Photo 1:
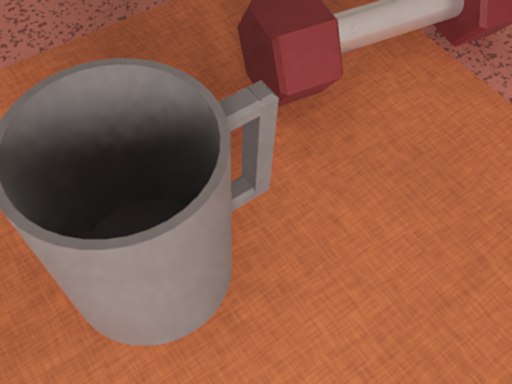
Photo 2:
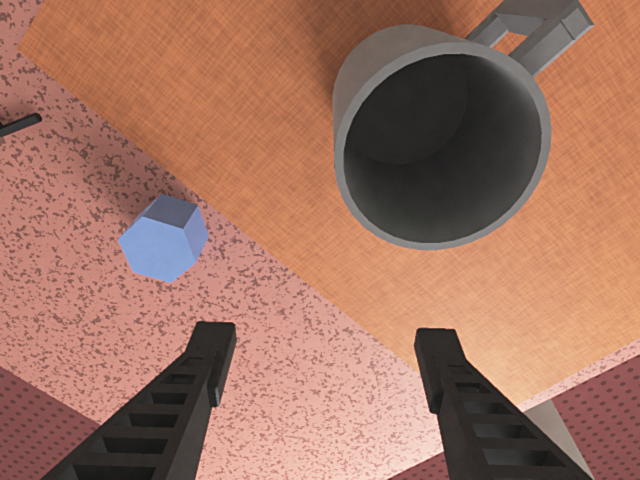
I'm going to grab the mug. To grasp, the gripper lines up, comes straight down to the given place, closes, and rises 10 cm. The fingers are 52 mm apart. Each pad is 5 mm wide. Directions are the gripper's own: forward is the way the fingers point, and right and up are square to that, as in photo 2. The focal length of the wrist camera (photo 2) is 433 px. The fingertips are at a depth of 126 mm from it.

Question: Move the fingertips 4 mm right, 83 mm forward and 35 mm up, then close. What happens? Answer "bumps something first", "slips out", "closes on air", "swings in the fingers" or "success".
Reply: success

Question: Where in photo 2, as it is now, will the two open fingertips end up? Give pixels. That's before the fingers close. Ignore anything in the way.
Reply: (277, 135) and (401, 138)

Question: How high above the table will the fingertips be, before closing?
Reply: 82 mm

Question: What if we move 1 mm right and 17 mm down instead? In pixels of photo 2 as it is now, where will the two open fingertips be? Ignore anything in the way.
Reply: (242, 372) and (410, 377)

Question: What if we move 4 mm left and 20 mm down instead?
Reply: (227, 379) and (393, 384)
